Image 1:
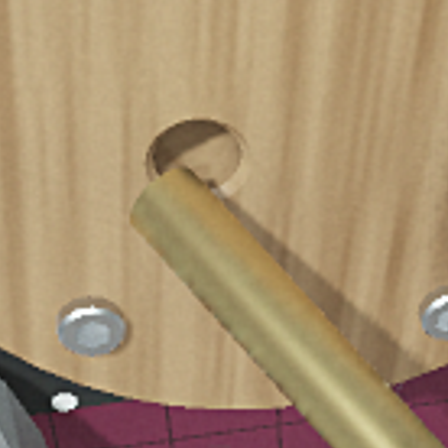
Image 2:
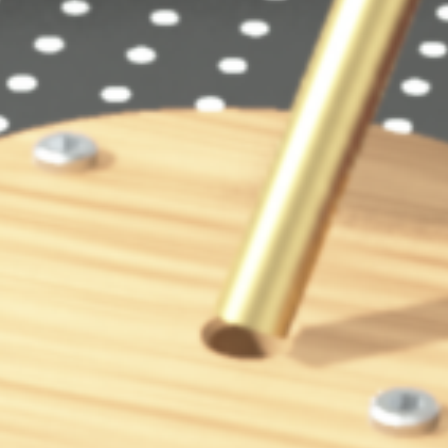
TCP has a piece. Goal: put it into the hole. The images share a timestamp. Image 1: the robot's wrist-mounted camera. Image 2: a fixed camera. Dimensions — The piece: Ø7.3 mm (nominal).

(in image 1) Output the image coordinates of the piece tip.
(163, 199)
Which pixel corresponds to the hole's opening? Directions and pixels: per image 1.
(199, 163)
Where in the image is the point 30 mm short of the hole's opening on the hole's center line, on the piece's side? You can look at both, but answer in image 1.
(262, 410)
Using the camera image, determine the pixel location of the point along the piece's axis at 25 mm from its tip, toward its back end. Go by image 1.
(348, 404)
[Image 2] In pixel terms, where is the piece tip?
(249, 325)
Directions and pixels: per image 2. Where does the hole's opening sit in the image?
(250, 334)
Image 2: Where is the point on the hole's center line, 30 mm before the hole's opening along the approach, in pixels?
(250, 46)
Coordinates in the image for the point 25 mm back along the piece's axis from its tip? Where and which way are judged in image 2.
(348, 75)
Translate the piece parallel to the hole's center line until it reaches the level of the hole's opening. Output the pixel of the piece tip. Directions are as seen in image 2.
(249, 355)
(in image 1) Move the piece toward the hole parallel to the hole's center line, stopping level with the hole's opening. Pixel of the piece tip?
(157, 175)
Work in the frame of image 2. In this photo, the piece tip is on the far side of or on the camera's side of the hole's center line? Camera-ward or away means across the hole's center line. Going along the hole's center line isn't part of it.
Camera's side
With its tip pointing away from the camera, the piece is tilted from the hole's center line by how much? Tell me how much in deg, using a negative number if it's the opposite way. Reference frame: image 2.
-25.4
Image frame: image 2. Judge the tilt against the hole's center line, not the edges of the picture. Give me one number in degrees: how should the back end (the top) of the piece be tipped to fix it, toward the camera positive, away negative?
+25.4°
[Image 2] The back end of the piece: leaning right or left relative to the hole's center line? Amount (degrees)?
Right, 21.0°
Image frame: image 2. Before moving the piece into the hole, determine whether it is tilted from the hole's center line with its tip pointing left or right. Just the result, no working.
Left
